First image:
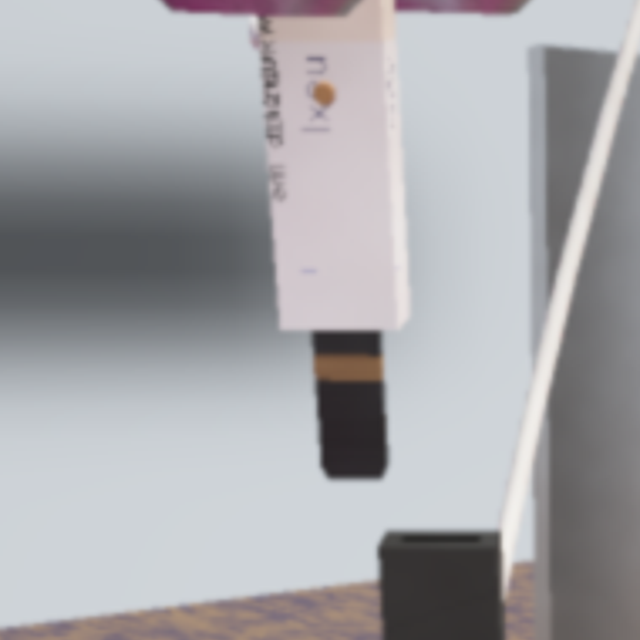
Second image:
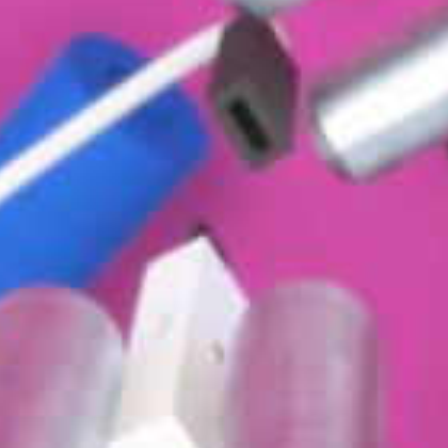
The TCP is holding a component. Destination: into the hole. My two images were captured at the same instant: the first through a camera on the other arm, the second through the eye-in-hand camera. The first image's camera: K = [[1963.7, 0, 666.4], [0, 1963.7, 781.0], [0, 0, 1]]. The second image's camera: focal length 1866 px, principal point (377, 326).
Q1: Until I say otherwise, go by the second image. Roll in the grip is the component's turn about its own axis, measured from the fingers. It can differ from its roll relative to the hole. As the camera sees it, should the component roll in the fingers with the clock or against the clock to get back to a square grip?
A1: with the clock
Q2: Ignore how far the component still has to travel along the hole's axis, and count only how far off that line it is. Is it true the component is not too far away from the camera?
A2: No
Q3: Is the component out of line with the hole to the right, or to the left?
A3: left
